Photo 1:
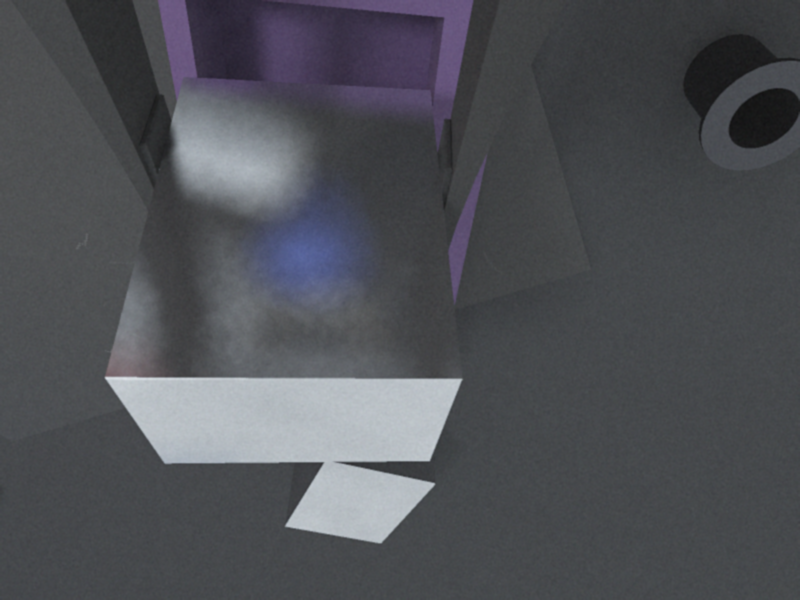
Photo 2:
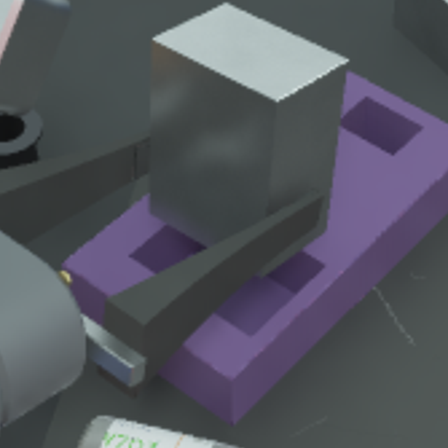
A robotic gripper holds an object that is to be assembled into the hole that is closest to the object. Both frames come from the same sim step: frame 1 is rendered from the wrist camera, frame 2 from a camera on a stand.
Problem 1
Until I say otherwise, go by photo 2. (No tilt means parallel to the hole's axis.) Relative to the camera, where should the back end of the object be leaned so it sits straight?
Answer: Toward the camera

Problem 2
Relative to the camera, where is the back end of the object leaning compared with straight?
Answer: Away from the camera

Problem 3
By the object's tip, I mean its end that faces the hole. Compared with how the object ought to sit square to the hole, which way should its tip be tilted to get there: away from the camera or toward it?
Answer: Away from the camera

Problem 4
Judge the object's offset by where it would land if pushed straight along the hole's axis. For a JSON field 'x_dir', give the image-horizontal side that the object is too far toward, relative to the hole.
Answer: right

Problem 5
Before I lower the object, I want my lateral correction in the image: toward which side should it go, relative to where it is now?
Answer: The left.

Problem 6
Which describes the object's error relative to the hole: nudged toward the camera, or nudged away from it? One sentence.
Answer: It's nudged away from the camera.

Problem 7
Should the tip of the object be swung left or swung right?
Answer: It should be swung right.
